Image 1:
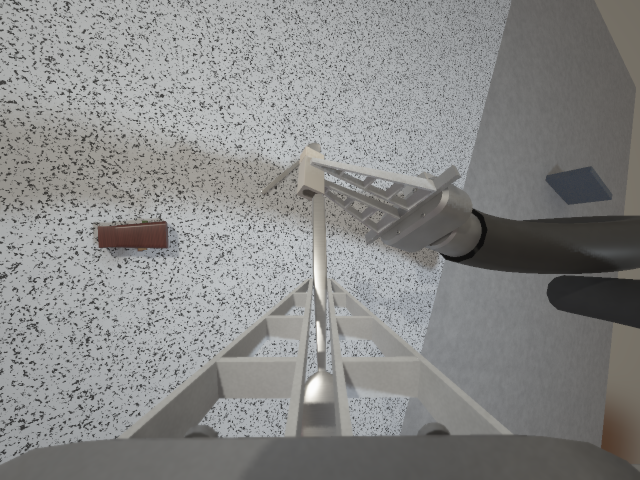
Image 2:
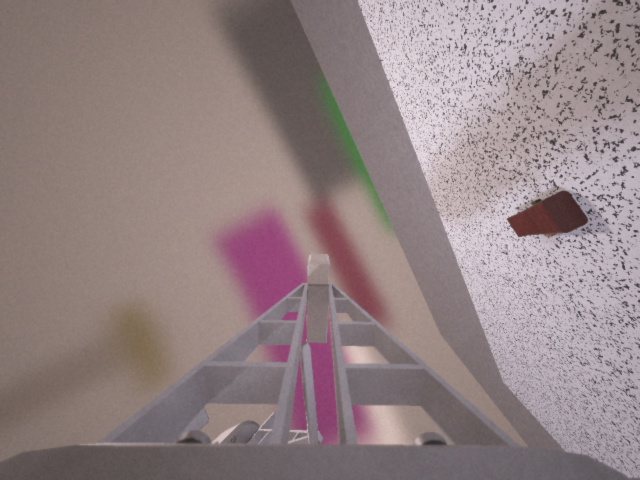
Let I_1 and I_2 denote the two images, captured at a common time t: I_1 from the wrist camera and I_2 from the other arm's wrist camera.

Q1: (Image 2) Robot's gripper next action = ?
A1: Swing the held spoon handle's back end 6° left and 6° farther from the camera, pivoting on its leading end. Turn it 30° clockwise, as seen from its back end. Move the held spoon handle 7.7 mm right and 2.6 mm farther from the camera. Then slide it straight in.
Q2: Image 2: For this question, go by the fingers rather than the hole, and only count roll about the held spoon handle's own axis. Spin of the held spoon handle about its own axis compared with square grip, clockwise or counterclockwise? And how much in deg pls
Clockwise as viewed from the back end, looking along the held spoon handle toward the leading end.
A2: 0°
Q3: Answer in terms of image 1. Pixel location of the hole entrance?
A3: (310, 194)
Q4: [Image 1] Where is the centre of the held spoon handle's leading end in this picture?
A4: (318, 194)
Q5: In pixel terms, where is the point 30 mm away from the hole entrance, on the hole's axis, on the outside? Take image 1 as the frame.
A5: (309, 223)
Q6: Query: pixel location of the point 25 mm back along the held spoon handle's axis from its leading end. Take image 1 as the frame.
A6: (318, 222)
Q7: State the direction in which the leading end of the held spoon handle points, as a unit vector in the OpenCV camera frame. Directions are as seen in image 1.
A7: [-0.03, -0.89, 0.46]
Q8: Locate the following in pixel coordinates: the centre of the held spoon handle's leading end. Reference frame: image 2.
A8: (304, 344)
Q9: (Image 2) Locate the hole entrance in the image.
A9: (316, 333)
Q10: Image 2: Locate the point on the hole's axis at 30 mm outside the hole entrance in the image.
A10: (315, 375)
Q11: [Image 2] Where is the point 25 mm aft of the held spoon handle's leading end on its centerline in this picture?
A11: (307, 381)
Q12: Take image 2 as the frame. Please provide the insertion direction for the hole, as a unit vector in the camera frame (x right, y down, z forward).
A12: [0.03, -0.98, -0.18]
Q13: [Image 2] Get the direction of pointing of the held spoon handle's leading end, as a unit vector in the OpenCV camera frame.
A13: [-0.08, -0.99, -0.09]
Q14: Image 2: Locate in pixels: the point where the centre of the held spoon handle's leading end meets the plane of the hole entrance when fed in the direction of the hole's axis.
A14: (304, 336)
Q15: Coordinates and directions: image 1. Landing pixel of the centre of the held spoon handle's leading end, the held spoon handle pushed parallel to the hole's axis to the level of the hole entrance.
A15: (318, 189)
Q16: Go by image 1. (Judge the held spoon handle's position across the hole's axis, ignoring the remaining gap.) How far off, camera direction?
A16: 5.4 mm too close to the camera.
